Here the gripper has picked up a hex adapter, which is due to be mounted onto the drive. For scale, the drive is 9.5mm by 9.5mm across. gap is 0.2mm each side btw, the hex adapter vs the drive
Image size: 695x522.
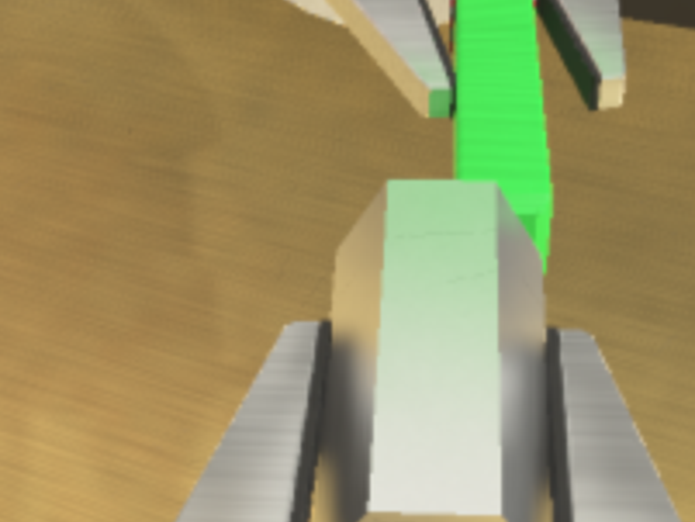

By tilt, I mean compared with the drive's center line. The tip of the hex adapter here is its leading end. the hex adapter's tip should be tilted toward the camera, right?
no

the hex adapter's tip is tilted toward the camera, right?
yes

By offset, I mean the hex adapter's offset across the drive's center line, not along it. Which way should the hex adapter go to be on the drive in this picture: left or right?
right
